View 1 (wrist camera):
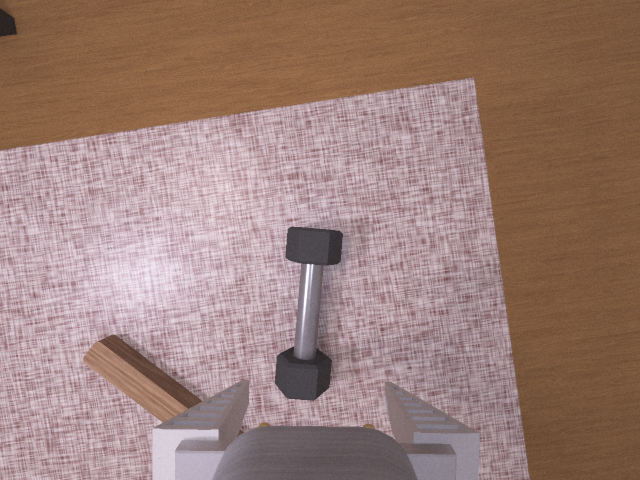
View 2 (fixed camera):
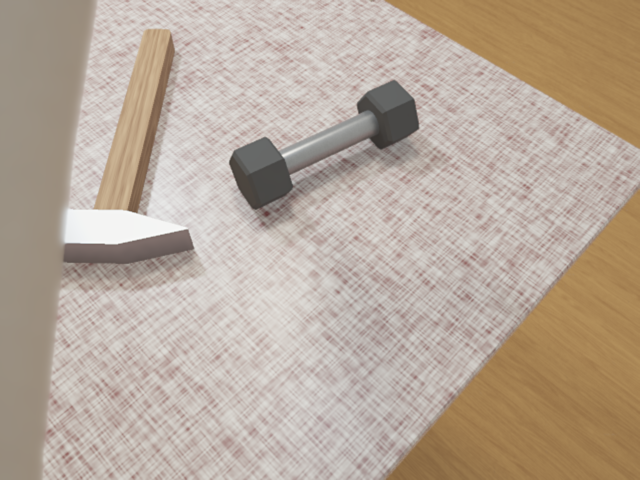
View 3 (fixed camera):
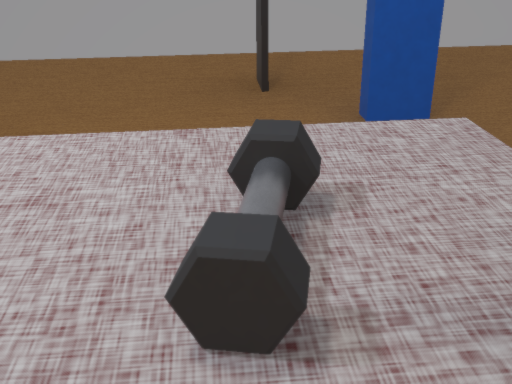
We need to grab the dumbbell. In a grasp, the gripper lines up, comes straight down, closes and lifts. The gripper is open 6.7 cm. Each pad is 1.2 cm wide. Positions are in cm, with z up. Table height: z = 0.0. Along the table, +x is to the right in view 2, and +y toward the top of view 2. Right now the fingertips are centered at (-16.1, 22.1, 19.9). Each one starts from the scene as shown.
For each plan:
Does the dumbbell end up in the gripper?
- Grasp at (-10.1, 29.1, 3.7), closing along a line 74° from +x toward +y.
No
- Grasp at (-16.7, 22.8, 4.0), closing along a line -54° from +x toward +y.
No
